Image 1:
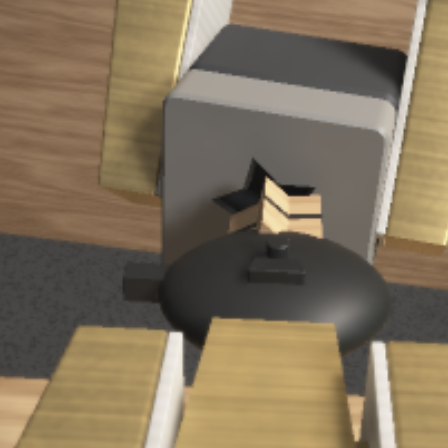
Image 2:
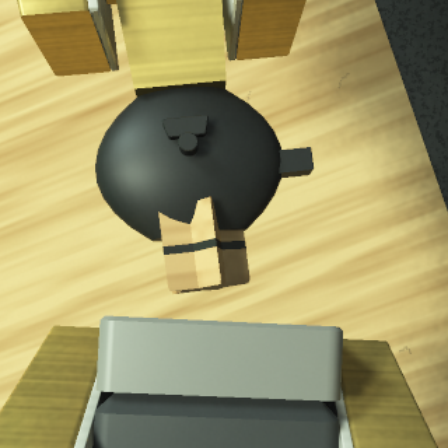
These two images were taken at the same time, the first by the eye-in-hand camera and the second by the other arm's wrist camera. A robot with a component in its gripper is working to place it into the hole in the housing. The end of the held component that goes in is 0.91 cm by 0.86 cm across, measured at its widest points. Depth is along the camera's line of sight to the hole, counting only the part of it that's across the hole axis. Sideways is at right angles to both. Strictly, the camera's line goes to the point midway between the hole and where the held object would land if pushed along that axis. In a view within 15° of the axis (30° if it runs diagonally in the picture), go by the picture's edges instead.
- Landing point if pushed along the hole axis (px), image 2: [204, 320]
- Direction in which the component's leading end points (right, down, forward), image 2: [0.13, 0.99, -0.04]

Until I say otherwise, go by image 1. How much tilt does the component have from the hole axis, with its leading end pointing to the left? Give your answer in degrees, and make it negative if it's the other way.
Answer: 10

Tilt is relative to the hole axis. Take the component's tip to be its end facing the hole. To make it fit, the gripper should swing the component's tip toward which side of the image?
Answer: Right
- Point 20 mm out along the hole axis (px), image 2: [232, 140]
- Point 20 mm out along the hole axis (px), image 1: [215, 320]
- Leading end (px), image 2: [206, 288]
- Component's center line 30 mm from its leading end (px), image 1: [267, 428]
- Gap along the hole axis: 3.4 mm

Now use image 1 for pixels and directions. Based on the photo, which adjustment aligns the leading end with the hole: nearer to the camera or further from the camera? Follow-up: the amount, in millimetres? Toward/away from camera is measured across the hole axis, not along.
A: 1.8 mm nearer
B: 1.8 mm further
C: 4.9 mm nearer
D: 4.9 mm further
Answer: B

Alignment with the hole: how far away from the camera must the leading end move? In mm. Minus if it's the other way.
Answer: 1.8
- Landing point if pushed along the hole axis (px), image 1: [286, 201]

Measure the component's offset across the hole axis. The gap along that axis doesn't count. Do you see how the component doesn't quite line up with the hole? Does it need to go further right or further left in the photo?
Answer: It needs to go further left.
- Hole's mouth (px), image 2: [223, 321]
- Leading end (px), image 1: [279, 217]
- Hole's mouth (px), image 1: [266, 209]
